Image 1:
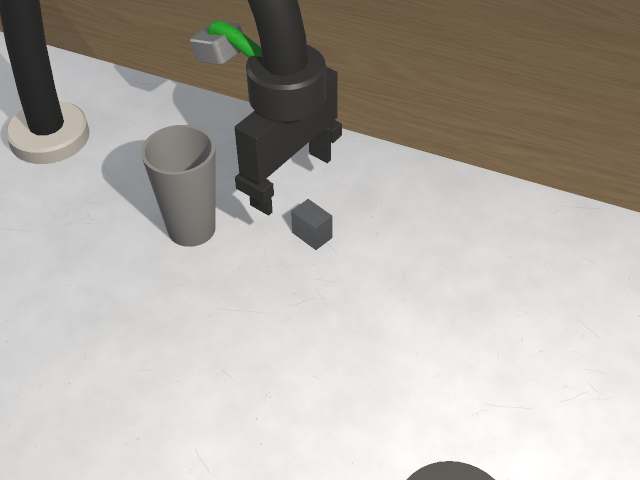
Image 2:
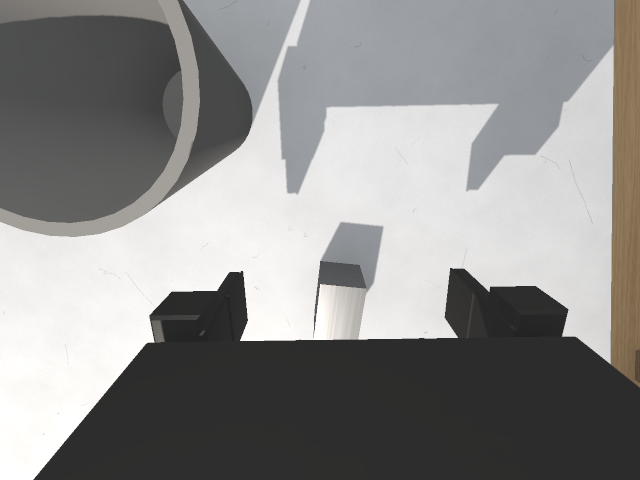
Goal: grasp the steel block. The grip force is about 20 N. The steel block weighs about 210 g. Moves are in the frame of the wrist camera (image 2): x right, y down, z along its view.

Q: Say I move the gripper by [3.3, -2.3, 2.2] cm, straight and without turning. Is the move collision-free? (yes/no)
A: yes
